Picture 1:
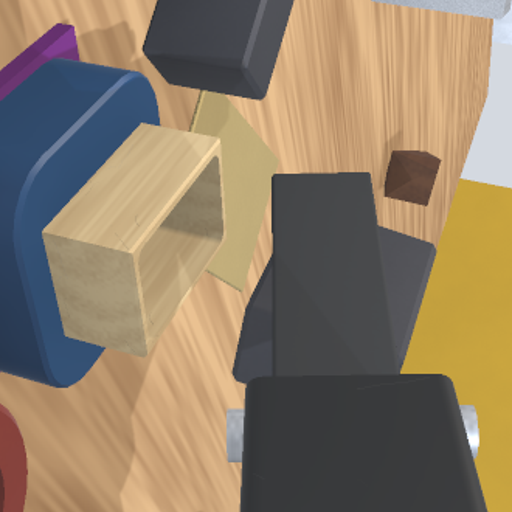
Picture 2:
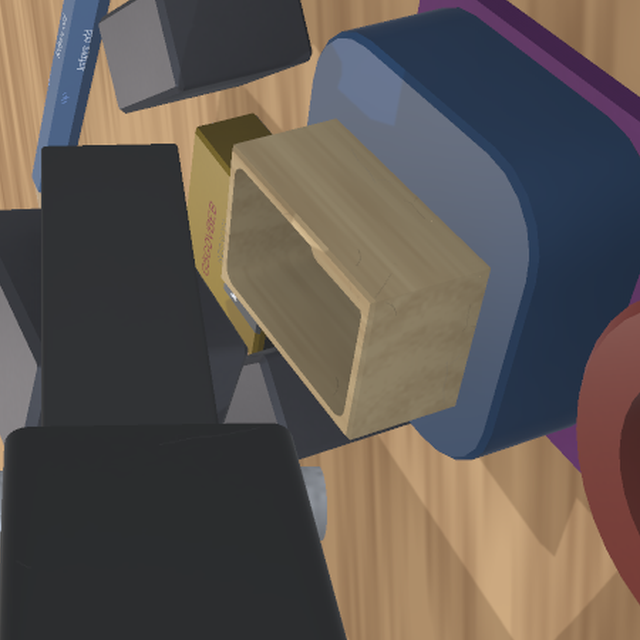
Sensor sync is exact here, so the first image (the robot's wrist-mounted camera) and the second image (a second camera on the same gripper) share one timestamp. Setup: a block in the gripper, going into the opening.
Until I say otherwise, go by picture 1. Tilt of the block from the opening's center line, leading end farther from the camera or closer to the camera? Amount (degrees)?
11 degrees closer
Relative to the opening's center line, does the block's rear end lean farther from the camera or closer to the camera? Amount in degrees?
11 degrees farther
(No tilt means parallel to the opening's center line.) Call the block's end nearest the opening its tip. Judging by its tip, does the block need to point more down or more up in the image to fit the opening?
down
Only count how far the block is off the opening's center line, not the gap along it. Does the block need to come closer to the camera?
No.
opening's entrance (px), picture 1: (185, 245)
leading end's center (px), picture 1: (264, 286)
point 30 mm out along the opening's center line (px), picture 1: (376, 290)
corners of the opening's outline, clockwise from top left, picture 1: (218, 150), (224, 237), (150, 345), (136, 255)
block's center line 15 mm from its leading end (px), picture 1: (362, 320)
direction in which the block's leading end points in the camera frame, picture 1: [-0.94, -0.33, 0.11]
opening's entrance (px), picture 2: (287, 289)
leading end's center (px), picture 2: (186, 327)
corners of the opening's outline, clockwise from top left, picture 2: (235, 161), (363, 305), (341, 423), (225, 276)
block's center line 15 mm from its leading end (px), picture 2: (54, 336)
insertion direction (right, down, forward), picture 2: [0.93, -0.26, 0.25]
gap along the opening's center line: 14 mm
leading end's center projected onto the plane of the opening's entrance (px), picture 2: (302, 293)
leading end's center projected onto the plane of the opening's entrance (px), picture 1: (177, 265)
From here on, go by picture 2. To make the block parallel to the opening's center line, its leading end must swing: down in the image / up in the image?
up
